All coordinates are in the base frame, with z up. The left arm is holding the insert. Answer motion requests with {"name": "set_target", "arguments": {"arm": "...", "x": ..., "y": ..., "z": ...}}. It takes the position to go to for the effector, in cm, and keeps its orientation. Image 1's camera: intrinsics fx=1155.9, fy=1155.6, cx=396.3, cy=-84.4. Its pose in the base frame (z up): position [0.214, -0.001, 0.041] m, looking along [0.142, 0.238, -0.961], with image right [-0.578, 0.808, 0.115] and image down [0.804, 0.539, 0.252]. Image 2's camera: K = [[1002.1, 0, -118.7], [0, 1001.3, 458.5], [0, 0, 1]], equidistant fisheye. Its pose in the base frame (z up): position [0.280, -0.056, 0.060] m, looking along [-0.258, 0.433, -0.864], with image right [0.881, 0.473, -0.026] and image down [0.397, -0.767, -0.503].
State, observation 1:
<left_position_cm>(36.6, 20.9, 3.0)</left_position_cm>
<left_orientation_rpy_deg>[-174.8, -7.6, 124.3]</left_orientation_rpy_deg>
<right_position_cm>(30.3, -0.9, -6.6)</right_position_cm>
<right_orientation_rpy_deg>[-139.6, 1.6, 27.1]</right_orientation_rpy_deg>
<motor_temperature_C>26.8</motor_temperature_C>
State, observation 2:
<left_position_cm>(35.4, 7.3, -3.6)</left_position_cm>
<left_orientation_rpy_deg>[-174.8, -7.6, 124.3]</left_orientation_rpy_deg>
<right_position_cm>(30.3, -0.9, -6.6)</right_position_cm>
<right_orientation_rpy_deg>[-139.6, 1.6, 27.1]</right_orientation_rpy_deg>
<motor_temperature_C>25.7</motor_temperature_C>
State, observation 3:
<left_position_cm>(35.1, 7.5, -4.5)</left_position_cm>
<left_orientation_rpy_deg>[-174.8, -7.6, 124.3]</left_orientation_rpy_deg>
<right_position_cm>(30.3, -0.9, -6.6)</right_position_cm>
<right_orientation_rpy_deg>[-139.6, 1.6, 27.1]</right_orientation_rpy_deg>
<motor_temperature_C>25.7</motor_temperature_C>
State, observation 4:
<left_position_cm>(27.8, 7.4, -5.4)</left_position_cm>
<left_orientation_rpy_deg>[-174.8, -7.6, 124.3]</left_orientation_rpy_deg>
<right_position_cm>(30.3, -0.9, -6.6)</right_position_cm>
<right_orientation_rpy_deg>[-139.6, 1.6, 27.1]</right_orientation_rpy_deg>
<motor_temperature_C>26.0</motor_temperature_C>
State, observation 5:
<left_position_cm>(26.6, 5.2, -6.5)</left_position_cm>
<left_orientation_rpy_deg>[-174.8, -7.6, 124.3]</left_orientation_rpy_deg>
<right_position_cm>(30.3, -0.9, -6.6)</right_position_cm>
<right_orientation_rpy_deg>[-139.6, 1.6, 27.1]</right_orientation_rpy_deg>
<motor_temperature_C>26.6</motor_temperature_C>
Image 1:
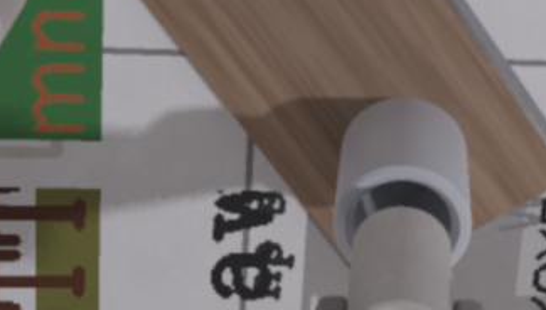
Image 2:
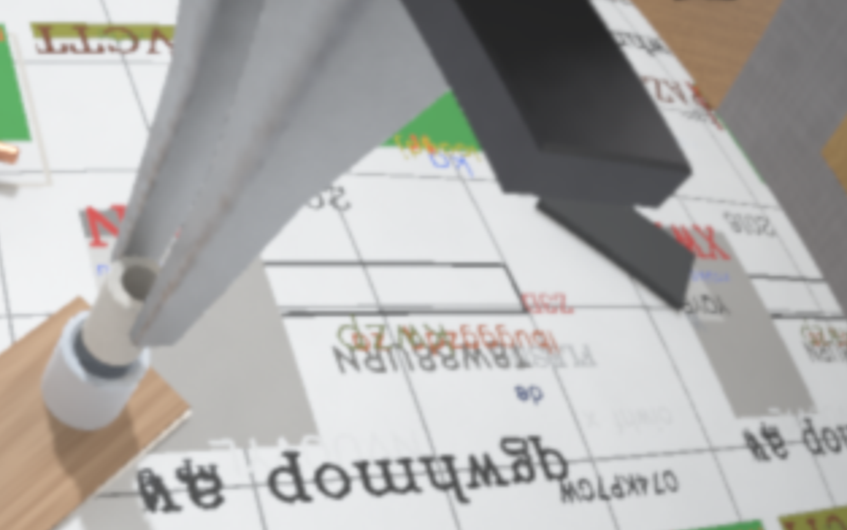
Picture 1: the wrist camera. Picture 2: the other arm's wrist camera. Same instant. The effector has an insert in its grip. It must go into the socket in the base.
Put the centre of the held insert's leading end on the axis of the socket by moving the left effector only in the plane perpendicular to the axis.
{"name": "set_target", "arguments": {"arm": "left", "x": 26.6, "y": 5.2, "z": -6.5}}
